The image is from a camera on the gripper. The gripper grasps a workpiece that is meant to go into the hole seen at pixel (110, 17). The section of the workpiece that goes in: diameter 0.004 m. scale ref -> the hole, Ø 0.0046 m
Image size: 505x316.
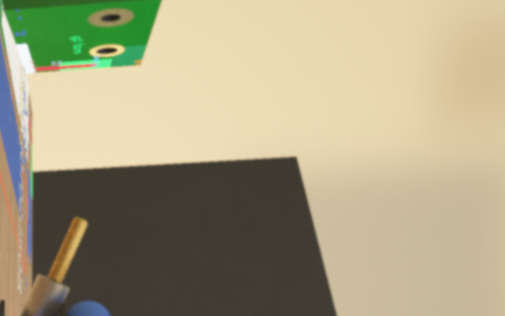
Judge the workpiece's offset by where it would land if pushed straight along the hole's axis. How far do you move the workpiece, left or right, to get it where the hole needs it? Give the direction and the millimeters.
9.0 mm right
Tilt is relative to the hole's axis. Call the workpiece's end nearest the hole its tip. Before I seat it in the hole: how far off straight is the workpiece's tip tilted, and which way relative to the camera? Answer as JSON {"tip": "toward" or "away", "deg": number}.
{"tip": "away", "deg": 5}
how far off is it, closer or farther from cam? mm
farther, 17.1 mm
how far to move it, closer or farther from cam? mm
closer, 17.1 mm
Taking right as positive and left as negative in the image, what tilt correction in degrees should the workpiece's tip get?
-27°
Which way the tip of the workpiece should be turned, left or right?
It should be turned to the left.
